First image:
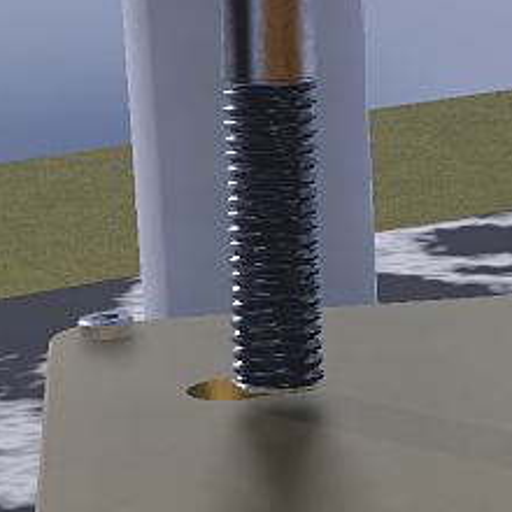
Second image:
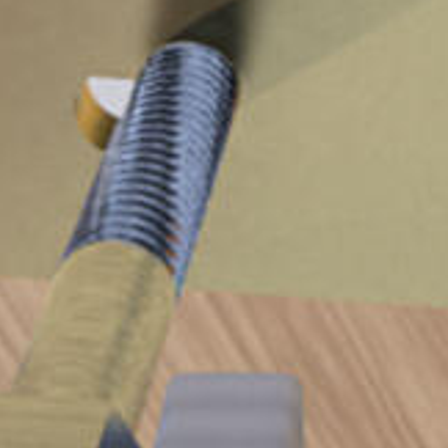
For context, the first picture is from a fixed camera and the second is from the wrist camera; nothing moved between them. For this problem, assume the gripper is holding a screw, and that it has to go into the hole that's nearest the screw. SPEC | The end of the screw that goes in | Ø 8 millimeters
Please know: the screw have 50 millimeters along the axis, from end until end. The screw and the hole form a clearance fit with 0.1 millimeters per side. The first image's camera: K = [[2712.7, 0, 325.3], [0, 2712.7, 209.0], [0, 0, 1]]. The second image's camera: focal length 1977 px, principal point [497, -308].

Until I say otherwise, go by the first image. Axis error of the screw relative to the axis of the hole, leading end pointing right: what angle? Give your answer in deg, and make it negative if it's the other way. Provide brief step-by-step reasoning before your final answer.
Leading end at [278, 385]
30 mm back along its center line: [268, 28]
If it were straight, that would be at [258, 30]
The difference has a component of 10.5 px right
At about 12.15 px/mm, that's 10.5 / 12.15 = 0.9 mm
Its rear end leans asin(0.9 / 30) = 2° that way, so its leading end points left
Final answer: -2
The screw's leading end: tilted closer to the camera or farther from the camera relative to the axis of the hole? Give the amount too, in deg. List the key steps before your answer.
Leading end at [278, 385]
30 mm back along its center line: [268, 28]
If it were straight, that would be at [258, 30]
The difference has a component of 1.2 px farther from the camera
At about 1.27 px/mm, that's 1.2 / 1.27 = 0.9 mm
Its rear end leans asin(0.9 / 30) = 2° that way, so its leading end points closer to the camera
Final answer: closer, 2°
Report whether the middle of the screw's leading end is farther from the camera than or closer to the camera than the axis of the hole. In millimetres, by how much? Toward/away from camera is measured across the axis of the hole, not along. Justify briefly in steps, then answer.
The first image: leading end at [278, 385], hole at [234, 388]
The second image: leading end at [189, 86], hole at [128, 112]
Let g be the gap along the axis, d the offset away from the first image's camera, and s the offset to the right in the first image
s ≈ 3.7 mm
In the first image it looks 0.1 mm out along the axis: 0.97 g + 0.23 d = 0.1
In the second image it looks 3.7 mm across the axis (right is positive): -0.98 d - 0.21 s = 3.7
Solving: g = 1.2 mm, d = -4.6 mm
Final answer: closer, 4.6 mm
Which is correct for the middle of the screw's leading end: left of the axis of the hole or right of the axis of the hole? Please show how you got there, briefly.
Leading end at [278, 385], hole at [234, 388]
Gap along the axis ≈ 1.2 mm
Pushed straight in, it lands at [279, 398]
Its miss has a component of 43.8 px right
Scale that way ≈ 11.78 px/mm
Offset = 43.8 / 11.78 = 3.7 mm
Final answer: right
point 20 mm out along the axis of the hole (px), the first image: [220, 158]
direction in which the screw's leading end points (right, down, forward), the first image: [0.02, 0.99, 0.14]
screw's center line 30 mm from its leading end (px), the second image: [100, 334]
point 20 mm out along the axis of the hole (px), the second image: [74, 275]
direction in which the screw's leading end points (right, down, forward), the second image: [0.03, -0.32, 0.95]
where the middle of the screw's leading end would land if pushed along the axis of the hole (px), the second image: [192, 77]
